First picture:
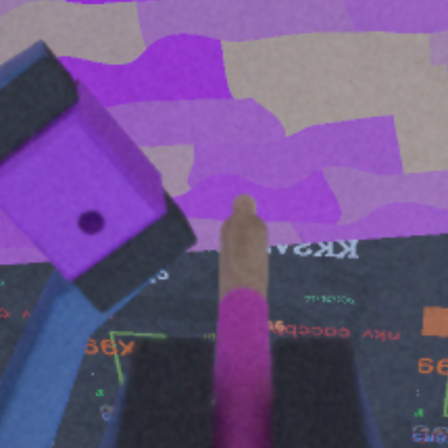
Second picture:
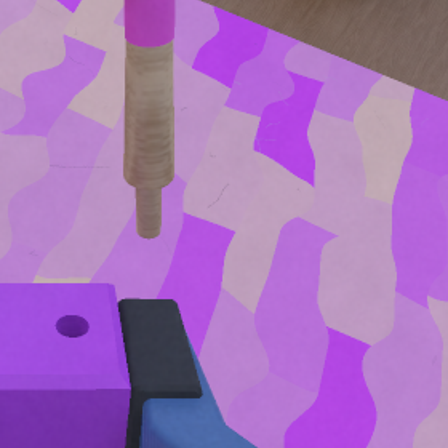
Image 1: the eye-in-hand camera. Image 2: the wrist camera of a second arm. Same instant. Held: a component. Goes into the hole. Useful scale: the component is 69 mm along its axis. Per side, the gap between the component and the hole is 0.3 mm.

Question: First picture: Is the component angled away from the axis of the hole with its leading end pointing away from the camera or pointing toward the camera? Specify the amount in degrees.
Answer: away, 1.7°
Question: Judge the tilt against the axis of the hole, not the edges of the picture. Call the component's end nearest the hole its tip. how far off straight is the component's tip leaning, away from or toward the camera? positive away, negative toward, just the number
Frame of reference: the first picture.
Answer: +1.7°
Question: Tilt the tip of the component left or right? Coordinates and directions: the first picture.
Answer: Left
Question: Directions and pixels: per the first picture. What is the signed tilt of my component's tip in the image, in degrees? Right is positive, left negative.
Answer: 7.4°
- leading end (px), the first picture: (244, 204)
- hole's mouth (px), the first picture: (91, 222)
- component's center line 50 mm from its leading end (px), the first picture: (242, 394)
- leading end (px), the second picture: (148, 230)
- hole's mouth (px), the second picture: (72, 326)
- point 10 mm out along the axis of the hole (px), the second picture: (75, 260)
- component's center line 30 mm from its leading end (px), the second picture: (149, 47)
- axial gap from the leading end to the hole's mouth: 0.4 mm
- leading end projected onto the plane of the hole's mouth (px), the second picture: (148, 233)
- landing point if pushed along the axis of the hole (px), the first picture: (243, 203)
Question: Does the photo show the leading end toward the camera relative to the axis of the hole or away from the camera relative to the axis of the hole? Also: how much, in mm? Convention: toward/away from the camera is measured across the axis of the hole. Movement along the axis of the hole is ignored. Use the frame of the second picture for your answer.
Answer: away, 21.5 mm
